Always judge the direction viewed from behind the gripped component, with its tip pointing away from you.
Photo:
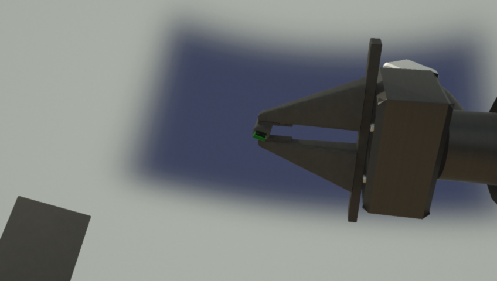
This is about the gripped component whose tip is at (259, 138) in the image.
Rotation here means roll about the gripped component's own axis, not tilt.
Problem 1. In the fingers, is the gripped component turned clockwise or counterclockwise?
counterclockwise
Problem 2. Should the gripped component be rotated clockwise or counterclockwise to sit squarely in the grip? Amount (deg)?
clockwise, 16.5 degrees
